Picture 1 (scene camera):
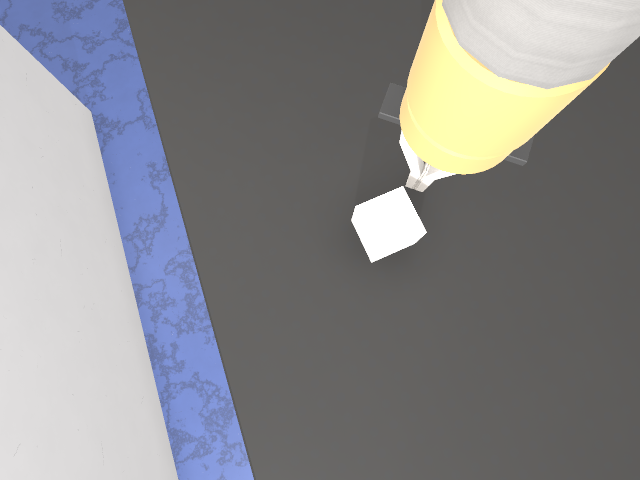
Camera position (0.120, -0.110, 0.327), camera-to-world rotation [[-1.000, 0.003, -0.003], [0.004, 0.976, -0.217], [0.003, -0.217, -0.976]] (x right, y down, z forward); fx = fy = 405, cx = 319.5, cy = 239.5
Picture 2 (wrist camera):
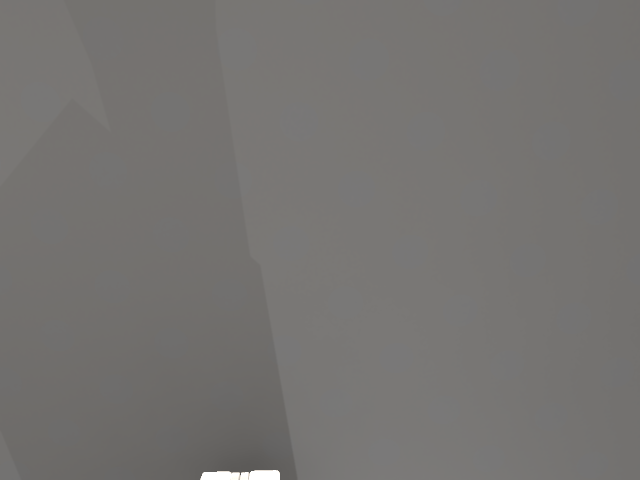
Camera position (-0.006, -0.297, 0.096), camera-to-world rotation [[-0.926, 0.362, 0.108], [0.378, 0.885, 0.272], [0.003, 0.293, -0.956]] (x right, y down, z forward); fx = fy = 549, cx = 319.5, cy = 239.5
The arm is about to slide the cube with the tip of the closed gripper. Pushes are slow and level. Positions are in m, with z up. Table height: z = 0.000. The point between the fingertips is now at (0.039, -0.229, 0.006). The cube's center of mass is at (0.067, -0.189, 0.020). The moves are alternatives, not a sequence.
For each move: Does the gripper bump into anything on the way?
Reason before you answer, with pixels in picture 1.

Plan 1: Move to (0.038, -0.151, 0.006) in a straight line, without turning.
Path of the gripper's tip: (415, 183) to (422, 276)
Height above the table: 0.006 m to 0.006 m
After 0.025 m, a finger hits the cube at (410, 200).
Answer: Yes.

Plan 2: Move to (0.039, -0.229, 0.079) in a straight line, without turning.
Path of the gripper's tip: (415, 183) to (441, 145)
Height above the table: 0.006 m to 0.079 m
Nothing is in the way.
Answer: No.

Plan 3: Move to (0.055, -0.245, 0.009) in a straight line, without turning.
Path of the gripper's tip: (415, 183) to (396, 164)
Height above the table: 0.006 m to 0.009 m
Nothing is in the way.
Answer: No.

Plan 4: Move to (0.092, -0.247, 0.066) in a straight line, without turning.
Path of the gripper's tip: (415, 183) to (359, 130)
Height above the table: 0.006 m to 0.066 m
Nothing is in the way.
Answer: No.
